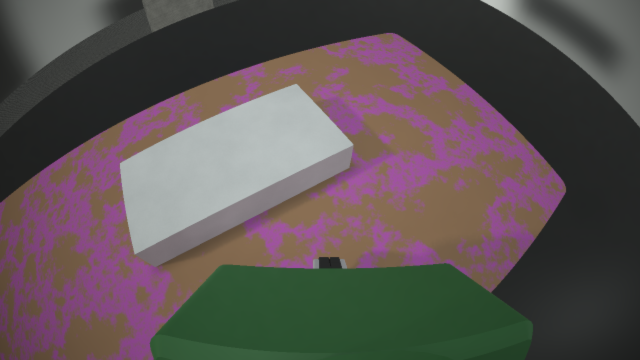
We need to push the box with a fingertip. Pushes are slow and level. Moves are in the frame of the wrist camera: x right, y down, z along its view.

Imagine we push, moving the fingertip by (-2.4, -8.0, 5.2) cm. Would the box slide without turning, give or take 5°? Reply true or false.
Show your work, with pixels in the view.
The push goes from (328, 268) to (295, 145).
In the view, it goes mostly up.
The center of mass is at (227, 164). Projected to the push's height, it's at (226, 160).
The push's line passes right of the center of mass.
Pushing up, right of the center of mass, turns it counterclockwise.
Answer: false

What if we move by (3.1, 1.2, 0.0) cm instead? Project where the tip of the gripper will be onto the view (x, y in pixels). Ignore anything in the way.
(377, 285)

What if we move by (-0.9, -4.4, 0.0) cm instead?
(313, 196)

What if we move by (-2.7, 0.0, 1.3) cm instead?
(286, 261)
